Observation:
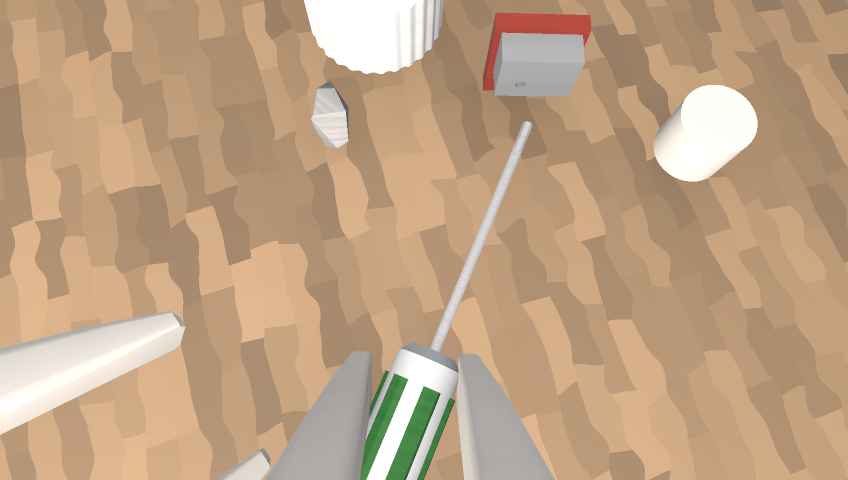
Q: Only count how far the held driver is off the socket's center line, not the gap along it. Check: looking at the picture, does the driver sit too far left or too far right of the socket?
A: Too far right

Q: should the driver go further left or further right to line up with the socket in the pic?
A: further left

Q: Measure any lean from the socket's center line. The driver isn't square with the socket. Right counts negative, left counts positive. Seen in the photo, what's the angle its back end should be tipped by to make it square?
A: -22°

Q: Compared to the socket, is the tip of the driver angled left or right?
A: Right.

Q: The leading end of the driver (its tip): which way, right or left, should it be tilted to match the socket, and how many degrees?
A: Left, 22°
